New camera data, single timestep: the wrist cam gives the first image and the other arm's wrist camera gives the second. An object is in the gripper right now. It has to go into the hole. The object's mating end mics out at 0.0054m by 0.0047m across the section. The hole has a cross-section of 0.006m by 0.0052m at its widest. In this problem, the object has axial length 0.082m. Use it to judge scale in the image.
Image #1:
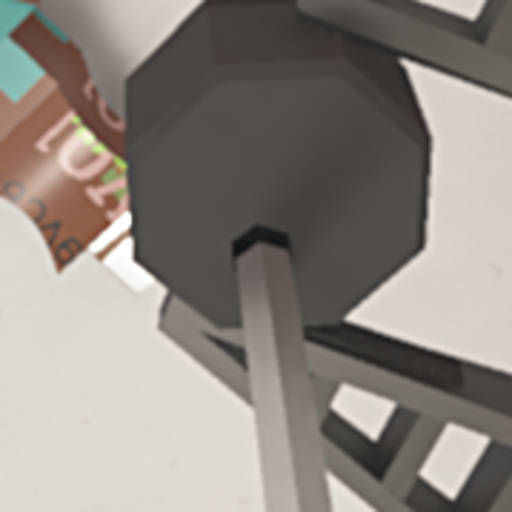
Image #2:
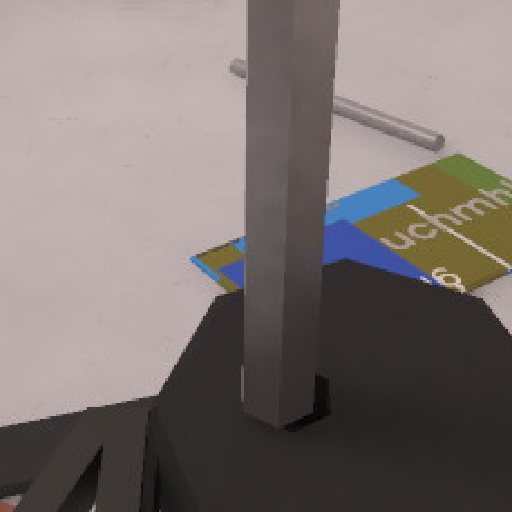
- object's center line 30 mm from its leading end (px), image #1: (295, 482)
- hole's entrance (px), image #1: (261, 252)

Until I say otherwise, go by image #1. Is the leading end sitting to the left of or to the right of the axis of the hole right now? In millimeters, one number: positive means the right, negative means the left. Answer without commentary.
0.0
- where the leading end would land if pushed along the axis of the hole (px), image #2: (277, 403)
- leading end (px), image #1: (263, 266)

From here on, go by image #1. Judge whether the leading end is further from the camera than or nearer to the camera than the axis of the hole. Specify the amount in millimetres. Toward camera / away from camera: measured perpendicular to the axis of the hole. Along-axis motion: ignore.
further, 1.2 mm
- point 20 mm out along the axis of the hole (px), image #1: (280, 384)
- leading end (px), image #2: (277, 398)
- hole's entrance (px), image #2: (291, 396)
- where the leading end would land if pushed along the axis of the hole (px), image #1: (263, 263)
